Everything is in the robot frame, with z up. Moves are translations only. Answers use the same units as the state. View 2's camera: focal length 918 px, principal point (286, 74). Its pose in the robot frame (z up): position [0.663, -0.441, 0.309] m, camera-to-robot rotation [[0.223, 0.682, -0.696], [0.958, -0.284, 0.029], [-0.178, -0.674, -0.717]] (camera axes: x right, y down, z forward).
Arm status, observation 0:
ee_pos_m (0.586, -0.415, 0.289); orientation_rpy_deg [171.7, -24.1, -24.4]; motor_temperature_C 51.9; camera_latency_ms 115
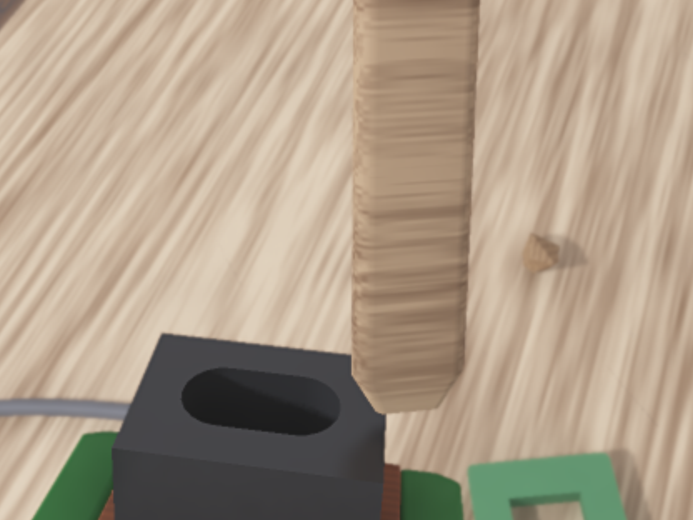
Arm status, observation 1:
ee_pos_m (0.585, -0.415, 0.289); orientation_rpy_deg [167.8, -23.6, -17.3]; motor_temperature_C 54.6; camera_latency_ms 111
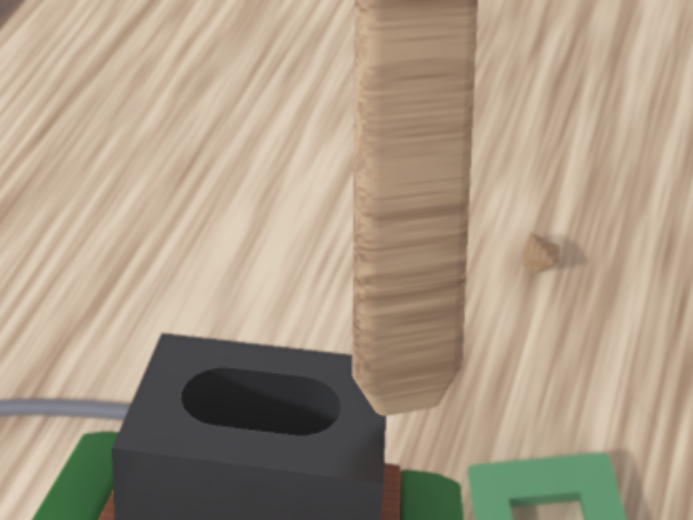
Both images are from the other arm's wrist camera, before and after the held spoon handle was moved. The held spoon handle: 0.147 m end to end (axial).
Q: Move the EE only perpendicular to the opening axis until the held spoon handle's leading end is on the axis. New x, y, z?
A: (0.580, -0.428, 0.291)
